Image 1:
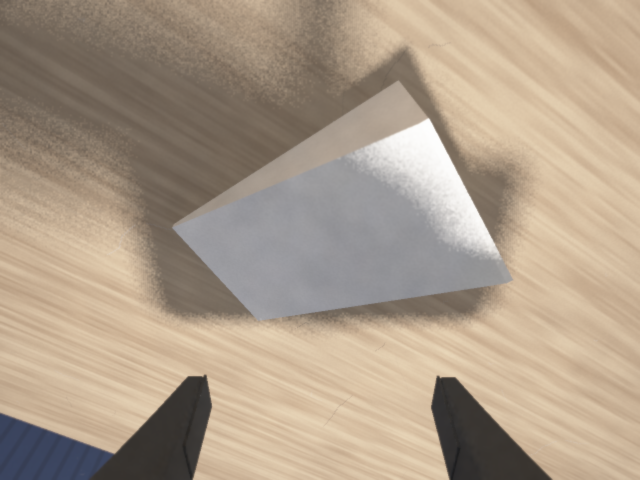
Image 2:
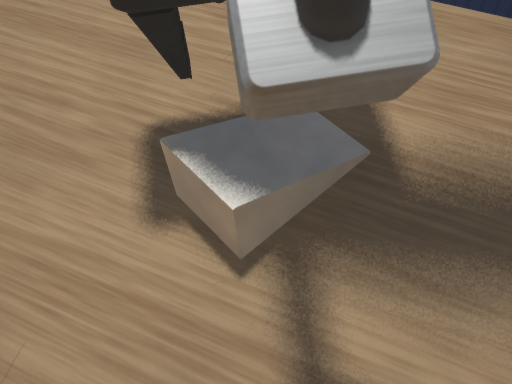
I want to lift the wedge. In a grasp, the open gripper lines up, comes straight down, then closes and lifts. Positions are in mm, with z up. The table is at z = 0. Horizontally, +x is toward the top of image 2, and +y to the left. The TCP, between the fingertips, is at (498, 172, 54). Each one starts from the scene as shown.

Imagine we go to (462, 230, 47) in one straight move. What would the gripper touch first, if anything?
Nothing

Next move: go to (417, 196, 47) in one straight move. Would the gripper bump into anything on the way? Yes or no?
No
